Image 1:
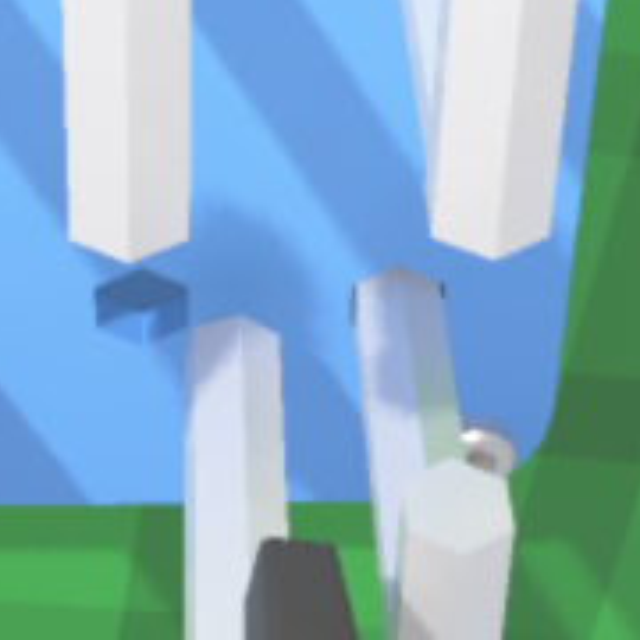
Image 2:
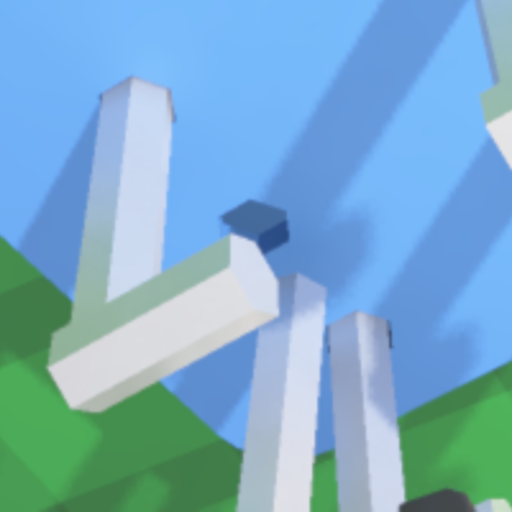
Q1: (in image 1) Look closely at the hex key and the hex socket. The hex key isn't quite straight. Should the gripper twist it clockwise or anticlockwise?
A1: anticlockwise

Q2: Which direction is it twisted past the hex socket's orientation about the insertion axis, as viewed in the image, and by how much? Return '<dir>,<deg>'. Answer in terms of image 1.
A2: clockwise,9.7

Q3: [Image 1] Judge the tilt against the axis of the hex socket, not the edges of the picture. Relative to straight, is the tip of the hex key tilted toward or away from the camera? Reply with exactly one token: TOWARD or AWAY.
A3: TOWARD

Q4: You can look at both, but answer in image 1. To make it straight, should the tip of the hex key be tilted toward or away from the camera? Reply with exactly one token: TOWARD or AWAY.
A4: AWAY

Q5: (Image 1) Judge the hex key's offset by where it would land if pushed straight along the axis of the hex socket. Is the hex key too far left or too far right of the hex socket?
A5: right

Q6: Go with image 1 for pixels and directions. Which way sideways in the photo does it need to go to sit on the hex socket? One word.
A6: left

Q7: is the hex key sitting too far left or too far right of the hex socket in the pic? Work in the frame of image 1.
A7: too far right
